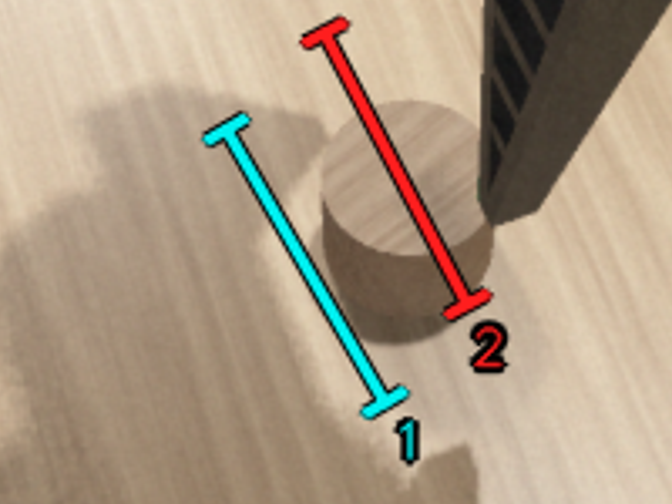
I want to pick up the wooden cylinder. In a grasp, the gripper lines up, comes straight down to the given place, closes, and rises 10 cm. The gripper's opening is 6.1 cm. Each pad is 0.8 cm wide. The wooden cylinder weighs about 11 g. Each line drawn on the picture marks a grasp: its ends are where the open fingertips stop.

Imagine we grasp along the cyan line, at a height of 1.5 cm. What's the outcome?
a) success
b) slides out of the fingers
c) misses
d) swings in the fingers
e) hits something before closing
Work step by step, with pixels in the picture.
Open fingertips: (226, 129) and (384, 402)
Way in: clear.
Between the pads: nothing. They close 0.3 cm to the side of it.
Answer: c
